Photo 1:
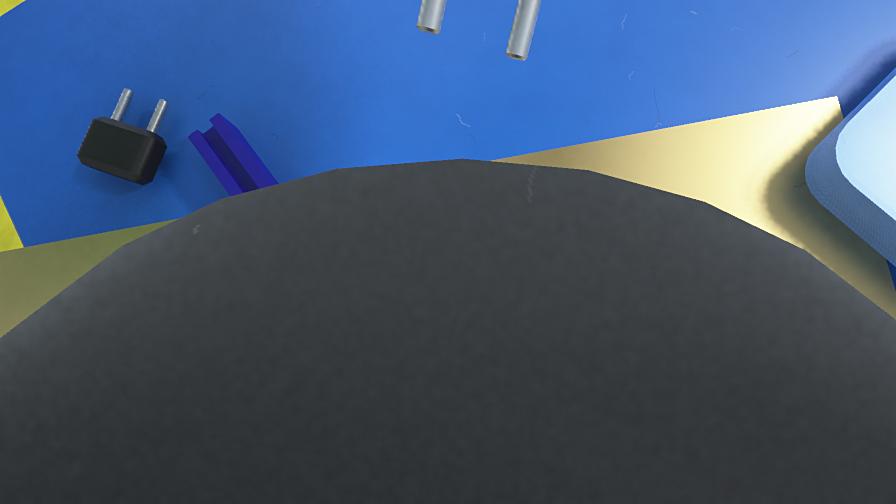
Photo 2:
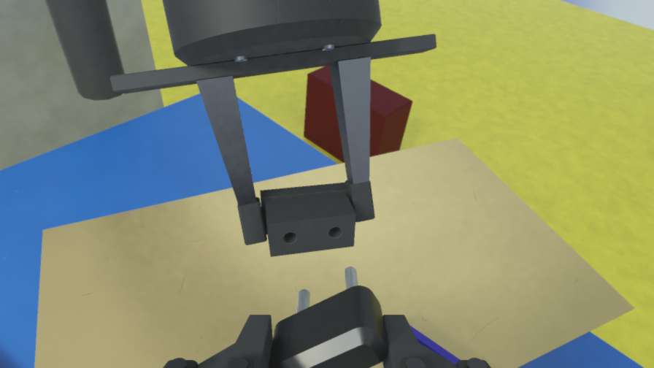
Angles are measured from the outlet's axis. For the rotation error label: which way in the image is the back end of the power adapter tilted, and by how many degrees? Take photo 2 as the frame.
Left, 10.0°
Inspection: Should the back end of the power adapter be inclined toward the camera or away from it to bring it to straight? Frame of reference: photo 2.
The back end should be inclined 10.1° away from the camera.
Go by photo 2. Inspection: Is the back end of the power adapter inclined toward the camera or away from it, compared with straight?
The back end is inclined 10.1° toward the camera.
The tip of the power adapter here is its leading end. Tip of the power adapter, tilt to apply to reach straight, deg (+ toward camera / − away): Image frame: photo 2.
10.1°
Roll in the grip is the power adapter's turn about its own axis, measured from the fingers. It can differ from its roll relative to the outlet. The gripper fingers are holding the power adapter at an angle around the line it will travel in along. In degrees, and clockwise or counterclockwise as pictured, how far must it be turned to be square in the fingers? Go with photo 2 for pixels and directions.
30.3 degrees, clockwise
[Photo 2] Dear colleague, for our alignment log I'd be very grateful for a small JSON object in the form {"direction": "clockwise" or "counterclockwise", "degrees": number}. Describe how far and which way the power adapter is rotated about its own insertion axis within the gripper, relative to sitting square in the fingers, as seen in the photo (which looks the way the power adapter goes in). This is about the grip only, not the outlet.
{"direction": "counterclockwise", "degrees": 30.3}
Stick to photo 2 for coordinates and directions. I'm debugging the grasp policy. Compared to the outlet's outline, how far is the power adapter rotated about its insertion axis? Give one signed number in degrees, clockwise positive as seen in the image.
-30.3°
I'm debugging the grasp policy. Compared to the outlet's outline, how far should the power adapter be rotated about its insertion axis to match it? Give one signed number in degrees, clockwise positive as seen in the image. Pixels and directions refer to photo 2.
30.3°
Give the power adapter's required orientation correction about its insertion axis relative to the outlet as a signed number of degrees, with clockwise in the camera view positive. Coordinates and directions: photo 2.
30.3°
